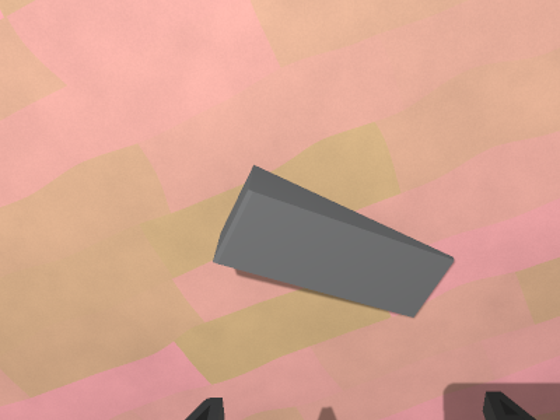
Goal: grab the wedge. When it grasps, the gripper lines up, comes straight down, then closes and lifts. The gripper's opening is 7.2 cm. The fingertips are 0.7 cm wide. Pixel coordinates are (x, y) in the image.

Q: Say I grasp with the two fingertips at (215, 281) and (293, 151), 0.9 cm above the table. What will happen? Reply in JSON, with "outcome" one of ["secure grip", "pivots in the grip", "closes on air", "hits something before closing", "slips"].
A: {"outcome": "secure grip"}
